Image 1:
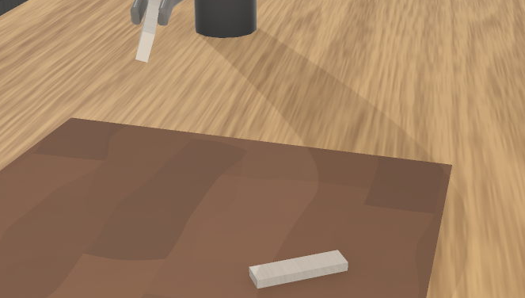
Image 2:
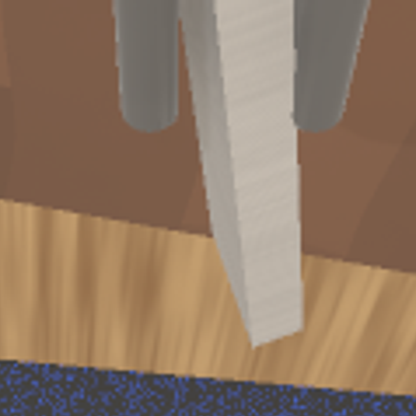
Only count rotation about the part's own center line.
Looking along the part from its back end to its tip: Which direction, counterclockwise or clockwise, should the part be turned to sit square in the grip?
clockwise

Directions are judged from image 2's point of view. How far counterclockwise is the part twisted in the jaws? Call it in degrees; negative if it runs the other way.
17.4

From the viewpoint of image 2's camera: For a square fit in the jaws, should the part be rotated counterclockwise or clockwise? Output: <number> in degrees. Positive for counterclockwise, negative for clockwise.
-17.4

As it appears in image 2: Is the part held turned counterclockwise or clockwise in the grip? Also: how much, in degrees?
counterclockwise, 17.4°
